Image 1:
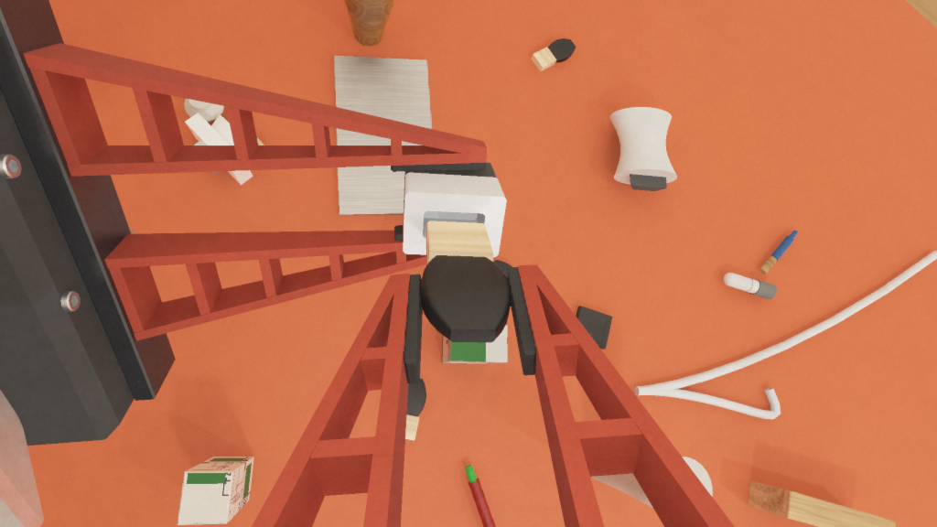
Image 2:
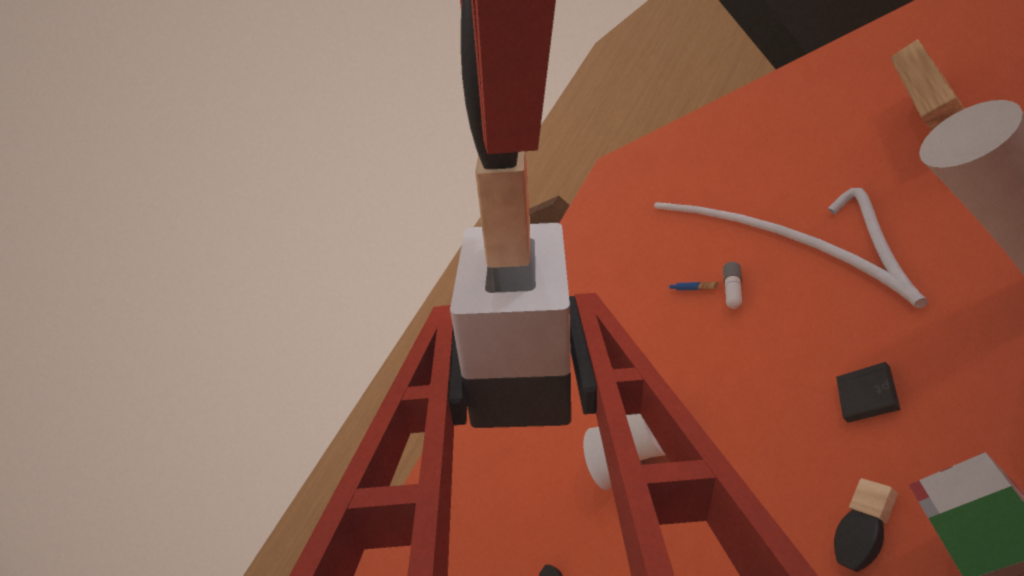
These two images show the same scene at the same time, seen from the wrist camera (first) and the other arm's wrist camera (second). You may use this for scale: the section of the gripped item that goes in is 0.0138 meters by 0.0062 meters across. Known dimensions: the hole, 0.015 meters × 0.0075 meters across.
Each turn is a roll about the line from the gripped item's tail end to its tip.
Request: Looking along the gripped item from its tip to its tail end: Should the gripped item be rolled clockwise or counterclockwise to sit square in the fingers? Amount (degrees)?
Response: clockwise, 9.0 degrees
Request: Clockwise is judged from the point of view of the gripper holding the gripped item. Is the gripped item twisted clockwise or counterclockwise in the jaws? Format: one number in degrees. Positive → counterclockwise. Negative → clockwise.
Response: -9.0
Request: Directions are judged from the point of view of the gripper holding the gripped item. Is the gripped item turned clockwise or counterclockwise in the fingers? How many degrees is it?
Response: clockwise, 9.0 degrees
